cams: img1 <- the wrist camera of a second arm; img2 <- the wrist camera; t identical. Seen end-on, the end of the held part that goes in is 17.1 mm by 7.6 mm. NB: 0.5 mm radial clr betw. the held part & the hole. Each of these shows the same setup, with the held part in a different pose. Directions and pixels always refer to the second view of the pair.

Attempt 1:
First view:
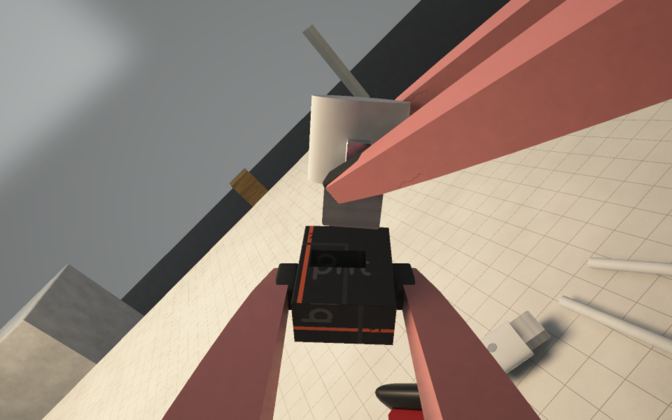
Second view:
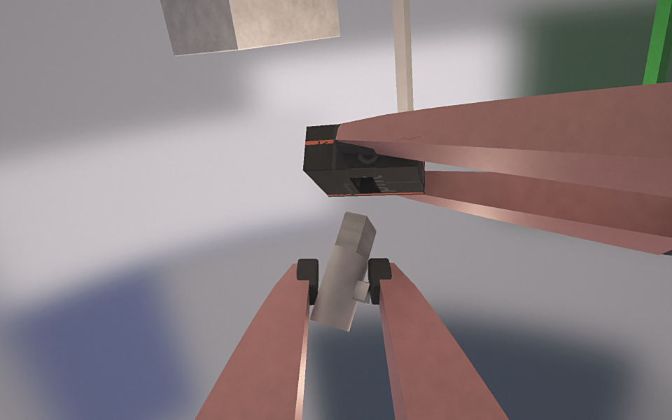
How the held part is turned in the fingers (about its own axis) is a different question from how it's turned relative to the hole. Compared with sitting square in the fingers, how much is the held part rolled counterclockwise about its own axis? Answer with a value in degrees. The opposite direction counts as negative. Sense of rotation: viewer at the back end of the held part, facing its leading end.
17.1

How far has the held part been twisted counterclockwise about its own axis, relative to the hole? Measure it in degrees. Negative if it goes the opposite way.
1.3

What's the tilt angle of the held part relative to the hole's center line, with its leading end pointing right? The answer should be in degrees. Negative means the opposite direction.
13.9

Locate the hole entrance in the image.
[366, 185]

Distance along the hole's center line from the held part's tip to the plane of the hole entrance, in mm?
14 mm

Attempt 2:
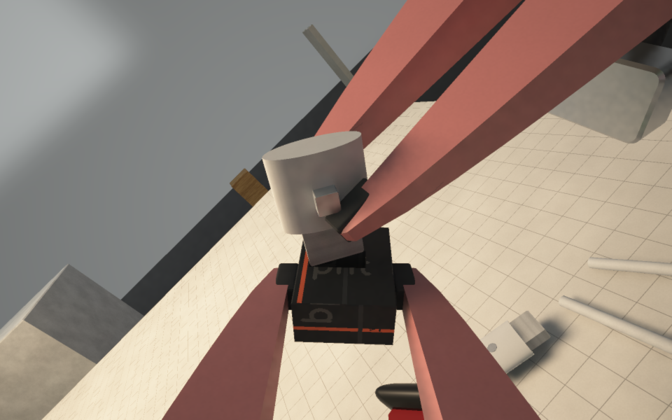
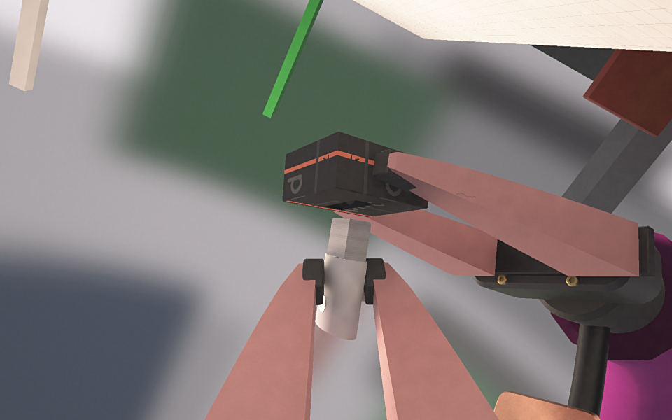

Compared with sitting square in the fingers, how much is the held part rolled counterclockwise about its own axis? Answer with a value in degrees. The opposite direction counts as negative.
-19.5

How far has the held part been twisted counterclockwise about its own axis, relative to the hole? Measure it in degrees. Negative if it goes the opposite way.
16.2

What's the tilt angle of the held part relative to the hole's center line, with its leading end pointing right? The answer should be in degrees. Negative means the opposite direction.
5.7

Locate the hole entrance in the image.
[347, 205]

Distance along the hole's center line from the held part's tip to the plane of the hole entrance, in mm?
5 mm

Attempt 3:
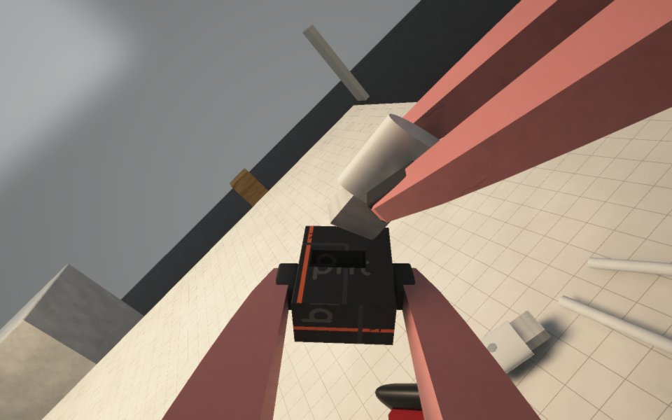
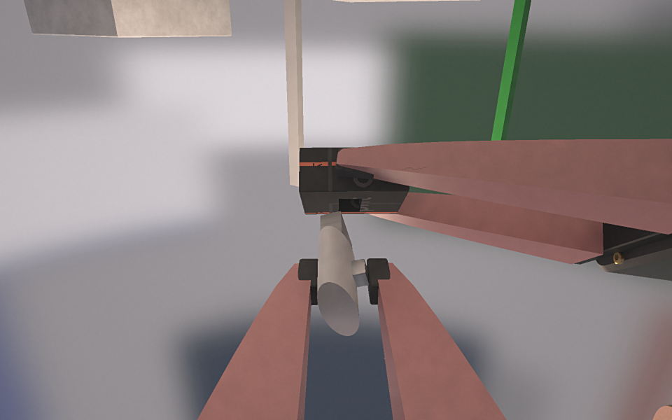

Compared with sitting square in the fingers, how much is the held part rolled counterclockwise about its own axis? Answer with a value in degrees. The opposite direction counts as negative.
14.7

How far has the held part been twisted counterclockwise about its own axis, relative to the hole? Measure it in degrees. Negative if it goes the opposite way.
14.6

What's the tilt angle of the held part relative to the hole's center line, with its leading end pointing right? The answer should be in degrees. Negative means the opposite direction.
-1.3

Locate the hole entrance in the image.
[349, 205]

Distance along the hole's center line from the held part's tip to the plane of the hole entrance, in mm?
10 mm

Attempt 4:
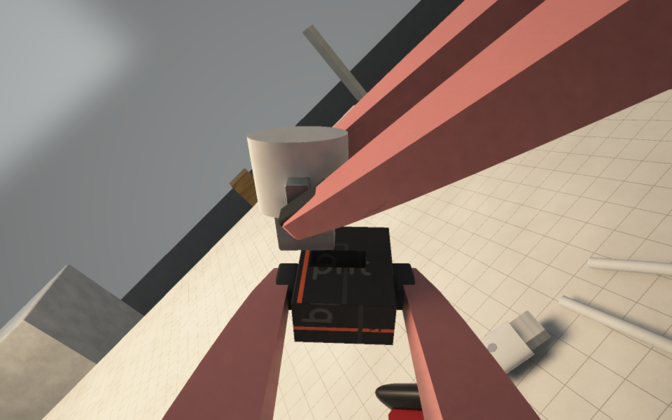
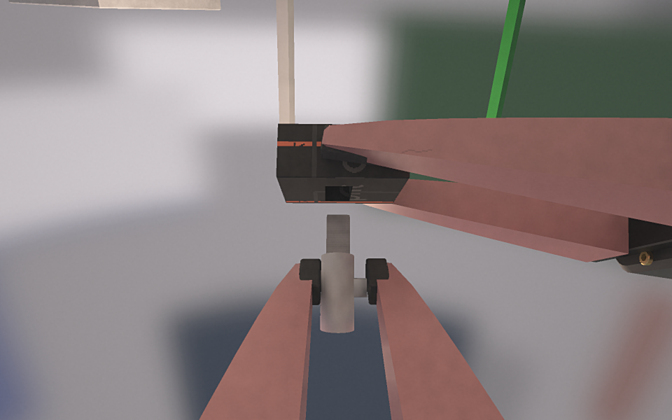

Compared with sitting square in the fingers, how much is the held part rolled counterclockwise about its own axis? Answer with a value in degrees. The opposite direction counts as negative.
-0.4

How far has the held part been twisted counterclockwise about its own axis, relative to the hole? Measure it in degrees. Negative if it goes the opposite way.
0.9

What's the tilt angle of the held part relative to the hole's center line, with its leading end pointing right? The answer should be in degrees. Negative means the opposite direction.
0.5

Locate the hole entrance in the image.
[338, 194]

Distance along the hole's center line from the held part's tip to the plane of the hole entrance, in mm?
6 mm

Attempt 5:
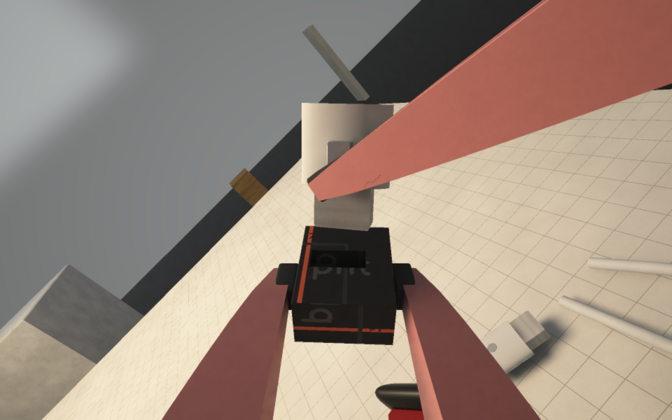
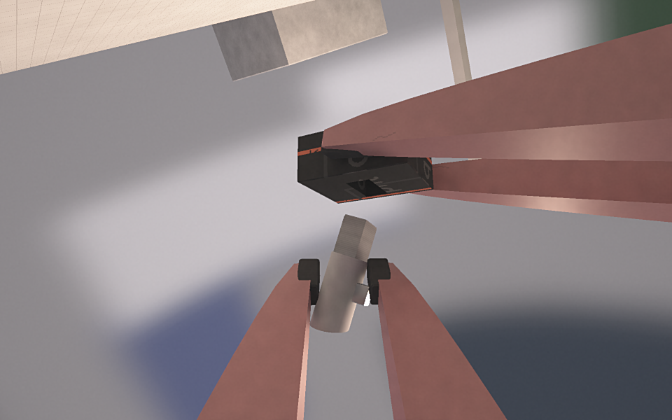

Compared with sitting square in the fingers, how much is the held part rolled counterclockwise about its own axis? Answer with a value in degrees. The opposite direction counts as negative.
18.0

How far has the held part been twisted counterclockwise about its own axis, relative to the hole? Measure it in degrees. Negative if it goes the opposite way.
-10.6

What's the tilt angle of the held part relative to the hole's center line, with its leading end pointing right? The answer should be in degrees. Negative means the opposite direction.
18.1

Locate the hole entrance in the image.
[367, 188]

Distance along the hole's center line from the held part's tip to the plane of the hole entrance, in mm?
12 mm

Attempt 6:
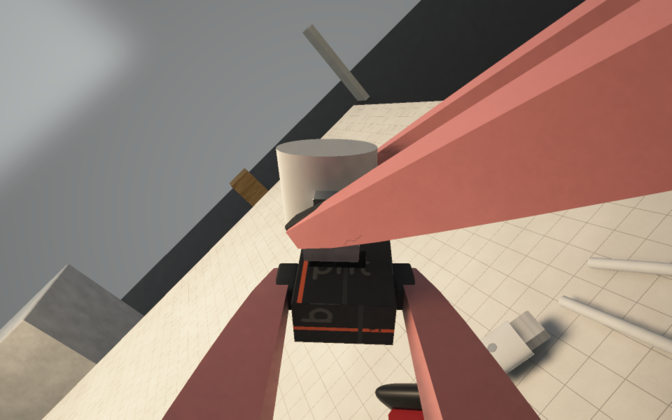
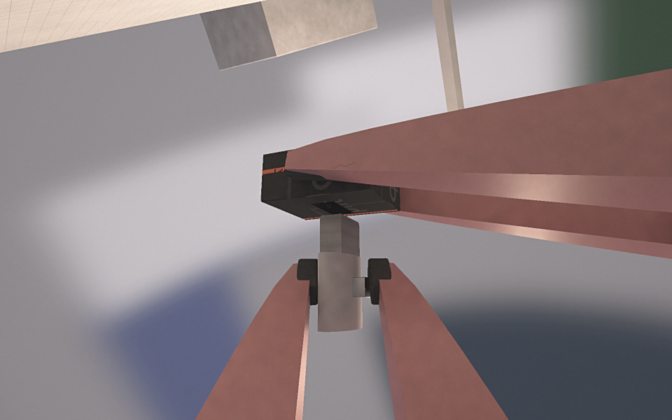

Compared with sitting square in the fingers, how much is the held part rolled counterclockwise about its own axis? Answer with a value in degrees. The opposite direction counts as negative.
23.2

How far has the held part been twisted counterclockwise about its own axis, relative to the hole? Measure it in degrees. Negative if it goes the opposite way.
-1.9

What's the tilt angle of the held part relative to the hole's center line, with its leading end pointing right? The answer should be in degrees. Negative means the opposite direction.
-0.8

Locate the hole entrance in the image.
[333, 208]

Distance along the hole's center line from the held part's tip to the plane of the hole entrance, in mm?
3 mm
